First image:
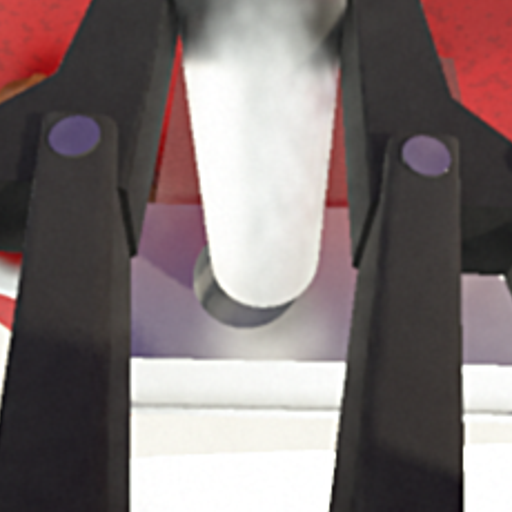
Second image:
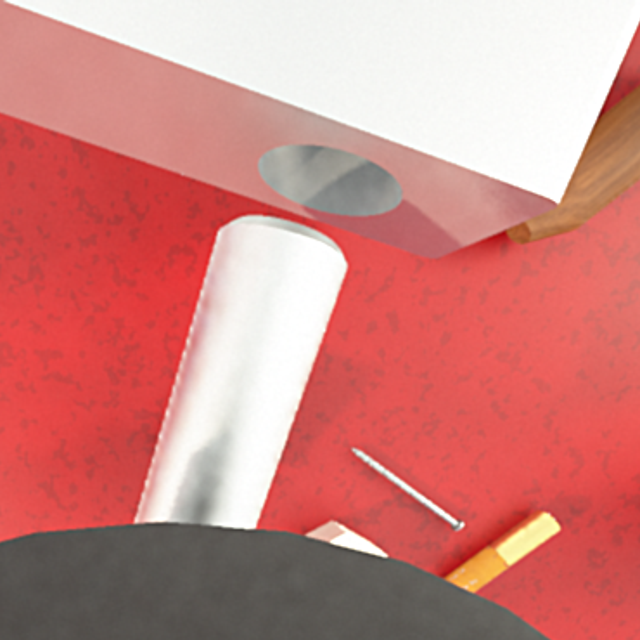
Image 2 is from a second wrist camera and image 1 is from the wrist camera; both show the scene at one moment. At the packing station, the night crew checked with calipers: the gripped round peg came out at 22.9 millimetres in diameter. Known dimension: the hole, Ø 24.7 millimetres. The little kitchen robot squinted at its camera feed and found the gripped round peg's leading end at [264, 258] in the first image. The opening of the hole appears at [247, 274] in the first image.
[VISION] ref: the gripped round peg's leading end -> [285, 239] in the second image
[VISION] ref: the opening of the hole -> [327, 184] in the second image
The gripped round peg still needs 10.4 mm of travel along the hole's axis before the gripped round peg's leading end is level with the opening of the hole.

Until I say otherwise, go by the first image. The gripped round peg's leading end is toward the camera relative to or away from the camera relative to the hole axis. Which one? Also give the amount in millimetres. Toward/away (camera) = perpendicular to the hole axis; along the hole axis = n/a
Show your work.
The first image: leading end at [264, 258], hole at [247, 274]
The second image: leading end at [285, 239], hole at [327, 184]
Let g be the gap along the axis, d the offset away from the first image's camera, and s the offset to the right in the first image
s ≈ 4.0 mm
In the first image it looks 2.9 mm out along the axis: 0.42 g + 0.91 d - 0.03 s = 2.9
In the second image it looks 9.1 mm out along the axis: 0.94 g + 0.35 d - 0.04 s = 9.1
Solving: g = 10.4 mm, d = -1.5 mm
=> toward, 1.5 mm
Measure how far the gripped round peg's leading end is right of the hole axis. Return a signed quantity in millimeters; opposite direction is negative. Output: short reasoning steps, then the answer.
Leading end at [264, 258], hole at [247, 274]
Gap along the axis ≈ 10.4 mm
Pushed straight in, it lands at [265, 279]
Its miss has a component of 17.6 px right
Scale that way ≈ 4.37 px/mm
Offset = 17.6 / 4.37 = 4.0 mm
=> 4.0
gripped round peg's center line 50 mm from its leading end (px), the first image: [262, 117]
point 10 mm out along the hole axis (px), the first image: [246, 253]
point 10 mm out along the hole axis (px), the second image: [307, 246]
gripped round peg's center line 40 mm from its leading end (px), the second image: [214, 462]
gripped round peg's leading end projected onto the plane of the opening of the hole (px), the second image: [306, 173]
